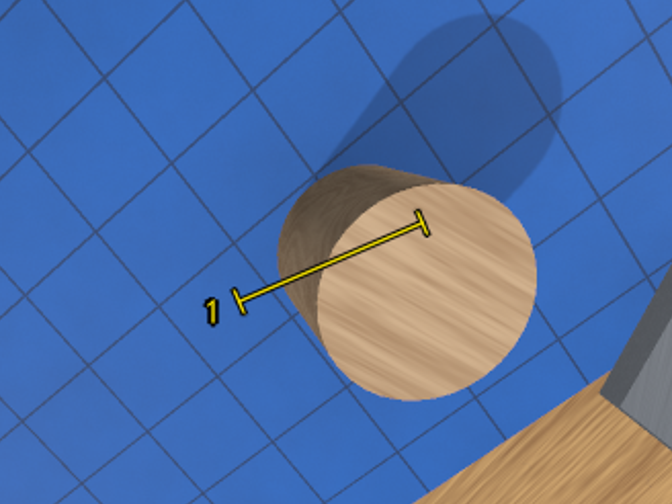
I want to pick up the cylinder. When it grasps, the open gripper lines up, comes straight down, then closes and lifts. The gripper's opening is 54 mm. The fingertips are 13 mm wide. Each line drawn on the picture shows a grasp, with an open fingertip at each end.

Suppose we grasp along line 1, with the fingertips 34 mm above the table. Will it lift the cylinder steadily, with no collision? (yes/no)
no
